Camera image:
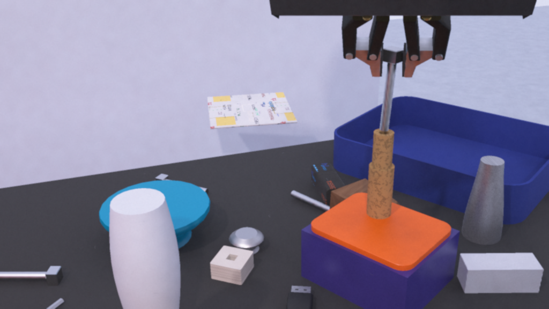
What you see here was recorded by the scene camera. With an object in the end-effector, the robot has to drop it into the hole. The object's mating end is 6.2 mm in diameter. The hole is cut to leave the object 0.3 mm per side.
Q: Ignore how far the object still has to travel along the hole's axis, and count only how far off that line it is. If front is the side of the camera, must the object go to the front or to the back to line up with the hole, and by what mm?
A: To the back, 4.0 mm.
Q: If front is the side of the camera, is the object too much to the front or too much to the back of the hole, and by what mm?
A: Too much to the front, 4.0 mm.
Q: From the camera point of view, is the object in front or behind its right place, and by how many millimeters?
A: In front, 4.0 mm
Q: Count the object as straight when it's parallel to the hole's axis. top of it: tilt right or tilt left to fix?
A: left
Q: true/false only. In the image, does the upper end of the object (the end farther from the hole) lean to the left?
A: false
